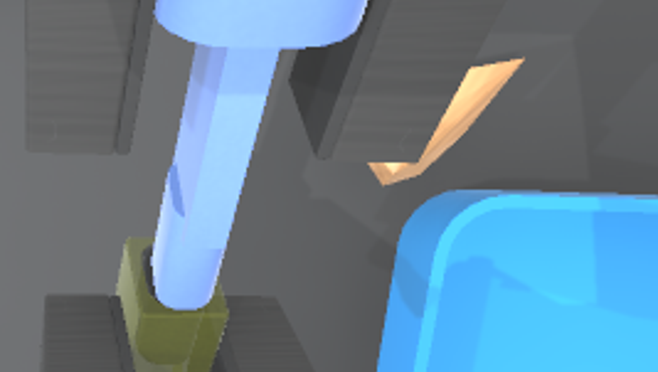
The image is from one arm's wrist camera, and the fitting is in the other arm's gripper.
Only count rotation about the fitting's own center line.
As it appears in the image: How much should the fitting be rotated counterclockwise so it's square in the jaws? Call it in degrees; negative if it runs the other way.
0
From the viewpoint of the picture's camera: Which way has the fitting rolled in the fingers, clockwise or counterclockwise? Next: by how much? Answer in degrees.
0°
